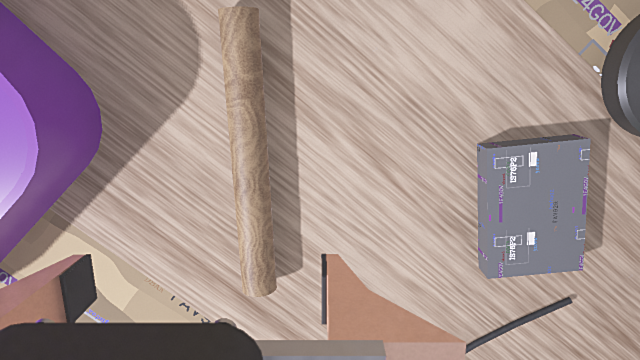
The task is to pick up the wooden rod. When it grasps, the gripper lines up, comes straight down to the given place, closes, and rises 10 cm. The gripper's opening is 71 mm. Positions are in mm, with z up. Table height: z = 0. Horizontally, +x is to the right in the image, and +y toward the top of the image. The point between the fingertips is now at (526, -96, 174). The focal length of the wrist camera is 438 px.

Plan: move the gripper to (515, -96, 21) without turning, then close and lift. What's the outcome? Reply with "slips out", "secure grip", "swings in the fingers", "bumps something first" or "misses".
slips out

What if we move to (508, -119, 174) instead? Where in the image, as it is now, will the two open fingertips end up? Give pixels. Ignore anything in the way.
(48, 340) and (265, 340)

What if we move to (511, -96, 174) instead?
(47, 276) and (273, 275)

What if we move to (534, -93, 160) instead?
(138, 248) and (345, 247)

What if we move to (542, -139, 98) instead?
(213, 283) and (353, 282)
